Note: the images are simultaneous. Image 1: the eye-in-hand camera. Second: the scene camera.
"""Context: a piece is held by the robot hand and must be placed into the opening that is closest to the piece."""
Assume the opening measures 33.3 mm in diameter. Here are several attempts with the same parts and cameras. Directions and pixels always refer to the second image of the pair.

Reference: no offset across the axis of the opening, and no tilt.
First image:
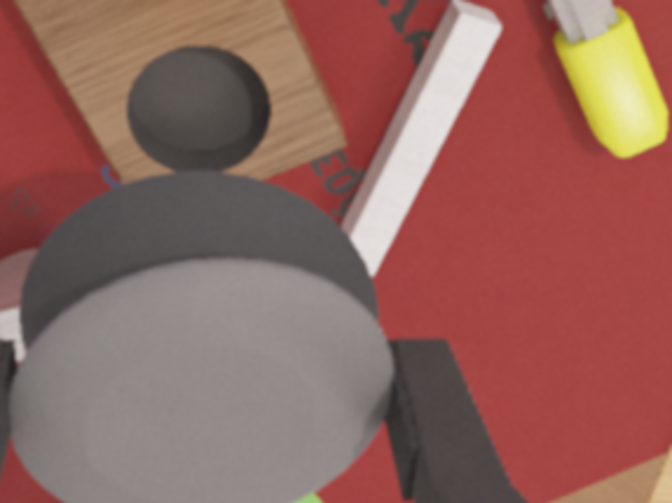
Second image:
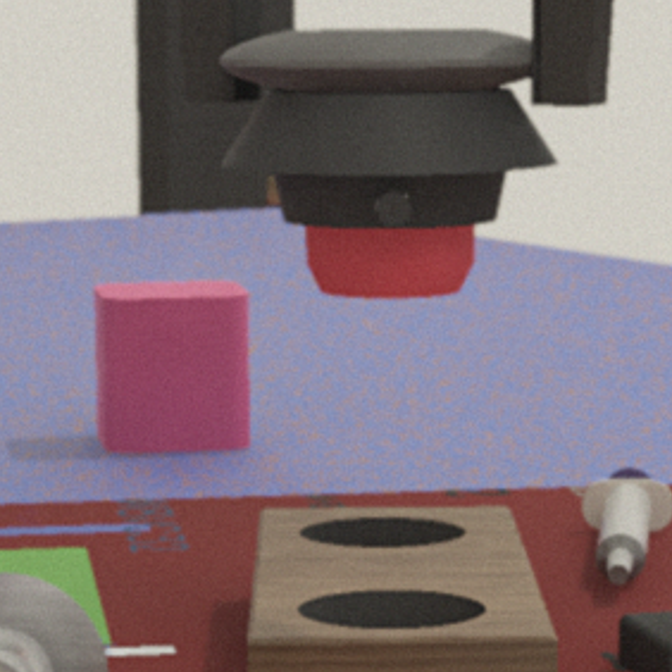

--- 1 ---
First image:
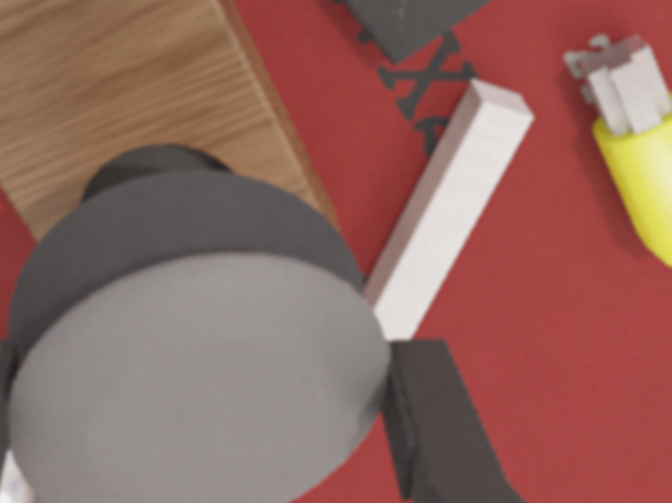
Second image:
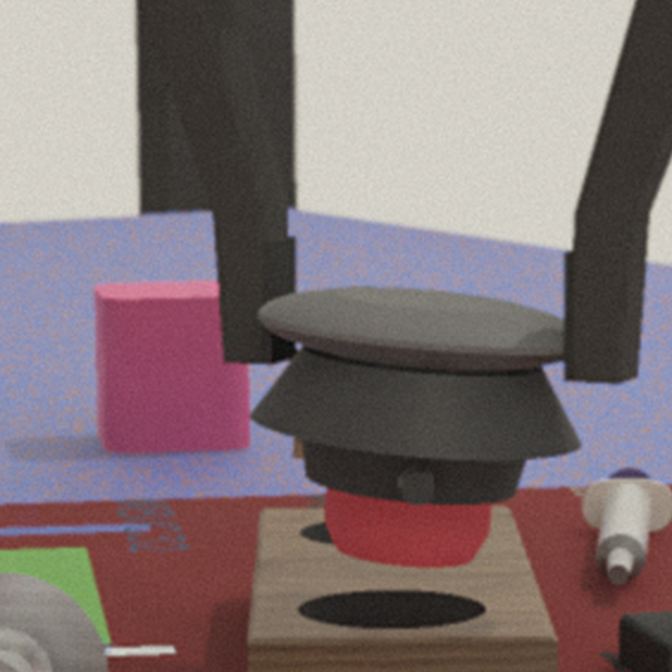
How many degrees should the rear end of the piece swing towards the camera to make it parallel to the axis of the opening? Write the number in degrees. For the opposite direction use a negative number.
0
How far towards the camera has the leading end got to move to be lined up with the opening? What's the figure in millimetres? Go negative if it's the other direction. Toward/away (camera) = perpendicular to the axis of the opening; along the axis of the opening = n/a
-2
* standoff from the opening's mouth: 10 mm

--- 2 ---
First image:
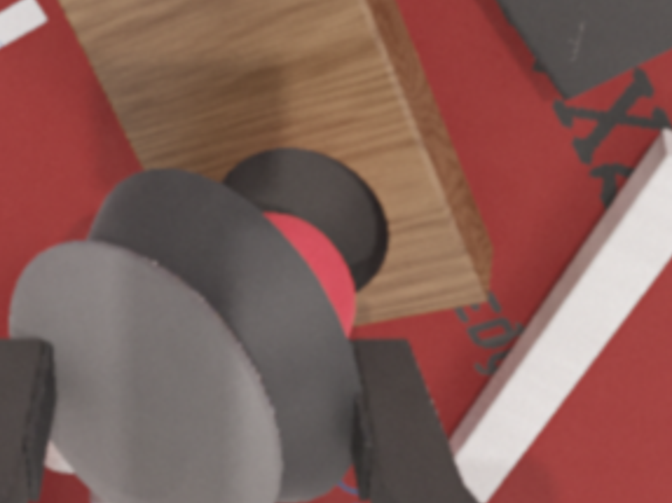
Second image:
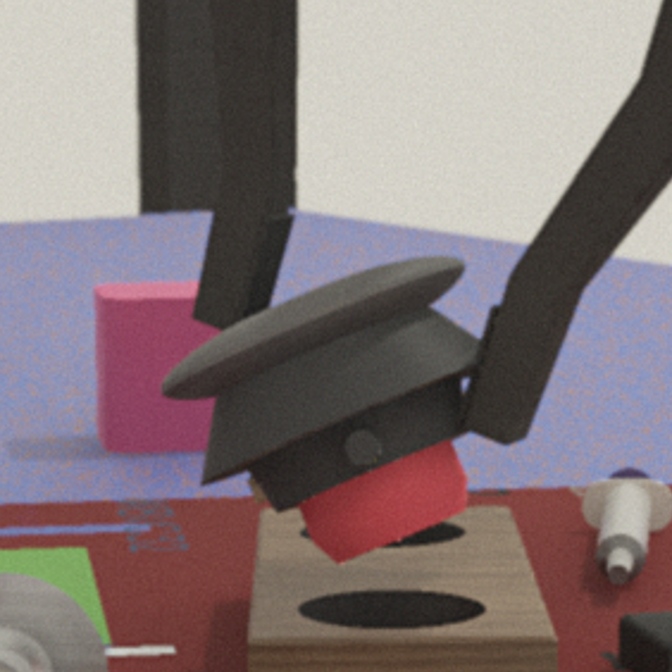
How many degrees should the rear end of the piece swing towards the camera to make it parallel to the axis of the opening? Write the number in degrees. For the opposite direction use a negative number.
11
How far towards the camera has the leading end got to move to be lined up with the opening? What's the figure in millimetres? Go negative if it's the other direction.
-3
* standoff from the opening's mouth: 13 mm
